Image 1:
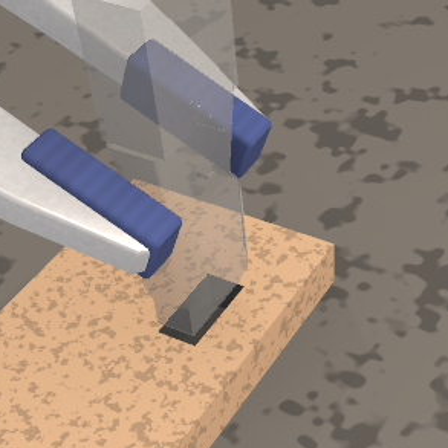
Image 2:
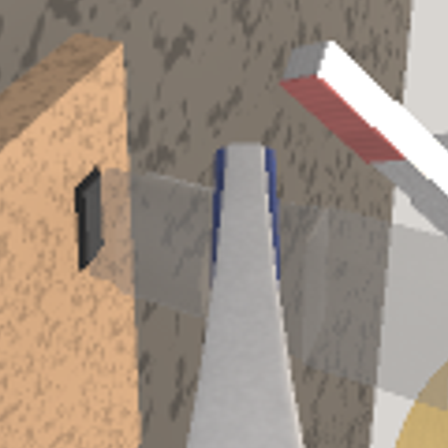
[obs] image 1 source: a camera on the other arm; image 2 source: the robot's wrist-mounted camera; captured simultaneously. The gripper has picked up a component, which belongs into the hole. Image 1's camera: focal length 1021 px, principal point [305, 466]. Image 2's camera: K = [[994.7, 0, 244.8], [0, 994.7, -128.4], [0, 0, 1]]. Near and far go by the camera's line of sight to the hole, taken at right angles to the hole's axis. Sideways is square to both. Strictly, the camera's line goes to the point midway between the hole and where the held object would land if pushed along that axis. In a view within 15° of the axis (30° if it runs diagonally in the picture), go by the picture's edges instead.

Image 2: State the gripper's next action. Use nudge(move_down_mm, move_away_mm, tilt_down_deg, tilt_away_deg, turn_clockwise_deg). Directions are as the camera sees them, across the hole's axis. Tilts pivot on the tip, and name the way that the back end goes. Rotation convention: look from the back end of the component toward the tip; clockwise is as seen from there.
nudge(0.0, 0.0, 0, 0, 0)
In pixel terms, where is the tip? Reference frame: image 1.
[200, 302]
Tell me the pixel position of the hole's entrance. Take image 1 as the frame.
[201, 308]
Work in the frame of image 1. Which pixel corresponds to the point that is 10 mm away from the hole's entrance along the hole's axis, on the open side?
[194, 259]
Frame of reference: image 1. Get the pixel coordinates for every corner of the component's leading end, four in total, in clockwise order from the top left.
[207, 269], [239, 281], [193, 336], [160, 323]
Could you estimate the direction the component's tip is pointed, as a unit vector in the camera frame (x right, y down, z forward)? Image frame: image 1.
[0.03, 0.61, 0.79]
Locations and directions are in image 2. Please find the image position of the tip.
[97, 220]
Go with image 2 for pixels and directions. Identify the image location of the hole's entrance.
[89, 218]
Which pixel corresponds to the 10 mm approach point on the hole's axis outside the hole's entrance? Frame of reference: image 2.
[150, 236]
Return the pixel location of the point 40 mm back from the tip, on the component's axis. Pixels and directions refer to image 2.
[366, 299]
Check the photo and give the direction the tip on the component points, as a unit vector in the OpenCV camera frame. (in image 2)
[-0.92, -0.12, 0.37]
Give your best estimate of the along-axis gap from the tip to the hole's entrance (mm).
1.4 mm
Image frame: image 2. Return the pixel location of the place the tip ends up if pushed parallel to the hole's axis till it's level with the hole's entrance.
[89, 218]
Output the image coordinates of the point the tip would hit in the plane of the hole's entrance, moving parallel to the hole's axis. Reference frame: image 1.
[201, 308]
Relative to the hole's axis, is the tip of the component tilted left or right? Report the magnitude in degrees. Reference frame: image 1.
0°
